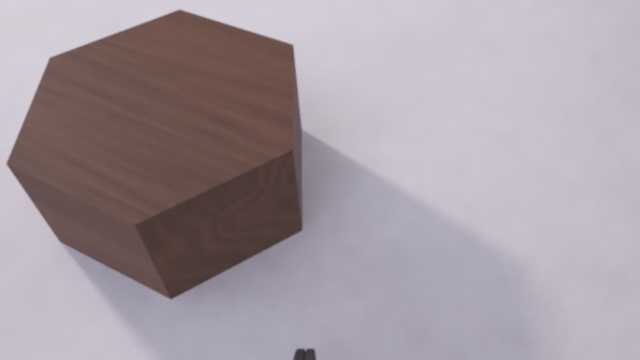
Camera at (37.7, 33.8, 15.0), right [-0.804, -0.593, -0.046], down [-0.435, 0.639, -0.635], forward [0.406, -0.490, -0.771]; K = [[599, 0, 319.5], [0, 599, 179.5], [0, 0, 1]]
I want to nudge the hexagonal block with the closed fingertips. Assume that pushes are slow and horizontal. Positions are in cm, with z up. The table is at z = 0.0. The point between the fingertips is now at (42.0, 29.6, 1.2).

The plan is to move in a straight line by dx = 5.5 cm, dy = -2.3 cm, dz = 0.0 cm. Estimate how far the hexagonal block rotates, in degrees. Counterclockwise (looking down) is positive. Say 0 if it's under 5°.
0

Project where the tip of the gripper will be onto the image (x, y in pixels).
(205, 193)

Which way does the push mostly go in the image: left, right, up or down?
up

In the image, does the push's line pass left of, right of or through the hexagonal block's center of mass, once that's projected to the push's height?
Through it
